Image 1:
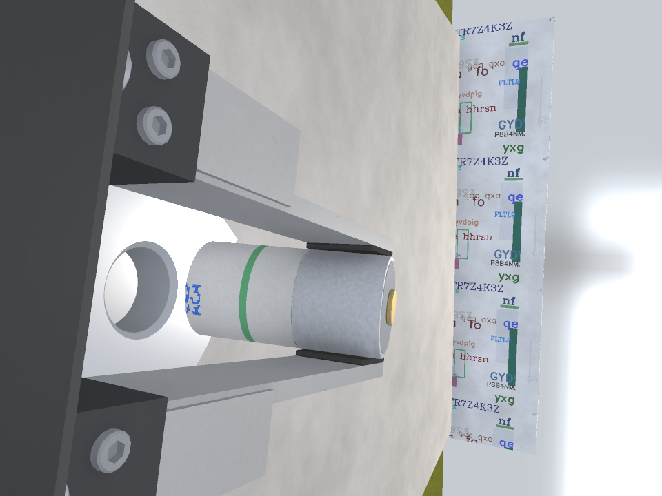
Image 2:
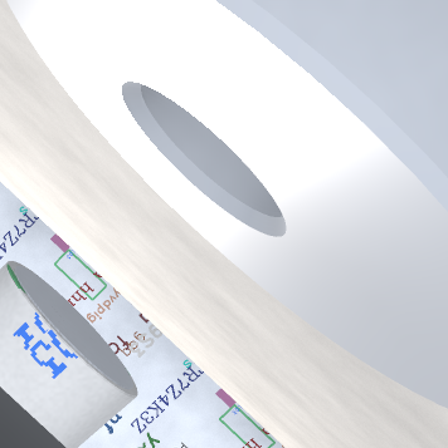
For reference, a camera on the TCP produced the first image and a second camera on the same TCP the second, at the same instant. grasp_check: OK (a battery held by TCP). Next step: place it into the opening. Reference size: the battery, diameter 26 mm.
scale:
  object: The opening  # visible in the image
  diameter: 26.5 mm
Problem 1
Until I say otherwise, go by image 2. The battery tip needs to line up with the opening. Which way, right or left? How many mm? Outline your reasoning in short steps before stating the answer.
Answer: Tip at (75, 326), opening at (201, 161)
Gap along the axis ≈ 27.8 mm
Pushed straight in, it lands at (224, 172)
Its miss has a component of 24.7 px right
Scale that way ≈ 7.39 px/mm
Offset = 24.7 / 7.39 = 3.3 mm
Answer: 3.3 mm left

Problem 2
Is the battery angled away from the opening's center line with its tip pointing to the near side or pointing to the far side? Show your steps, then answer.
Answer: If it were straight, the battery would be seen about 89° from end-on
It's seen about 99° from end-on
Its tail end leans 99 - 89 = 10° to the far side, so its tip points to the near side
Answer: Near side

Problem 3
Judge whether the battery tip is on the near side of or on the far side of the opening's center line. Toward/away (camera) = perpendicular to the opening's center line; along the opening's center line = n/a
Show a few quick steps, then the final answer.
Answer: Image 2: tip at (75, 326), opening at (201, 161)
Image 1: tip at (208, 287), opening at (144, 290)
Let g be the gap along the axis, d the offset away from image 2's camera, and s the offset to the right in image 2
s ≈ 3.3 mm
In image 2 it looks 26.2 mm out along the axis: 0.98 g + 0.21 d = 26.2
In image 1 it looks 16.5 mm out along the axis: 0.72 g + 0.68 d - 0.14 s = 16.5
Solving: g = 27.7 mm, d = -4.4 mm
Answer: Near side

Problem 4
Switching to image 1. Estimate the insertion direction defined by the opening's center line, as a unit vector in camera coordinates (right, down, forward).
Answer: [-0.91, -0.04, 0.41]

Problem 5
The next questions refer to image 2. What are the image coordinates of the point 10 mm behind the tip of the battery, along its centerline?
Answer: (23, 374)

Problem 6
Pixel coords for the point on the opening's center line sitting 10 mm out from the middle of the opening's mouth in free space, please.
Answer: (148, 216)

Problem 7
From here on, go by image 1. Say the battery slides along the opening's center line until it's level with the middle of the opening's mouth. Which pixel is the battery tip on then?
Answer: (133, 280)
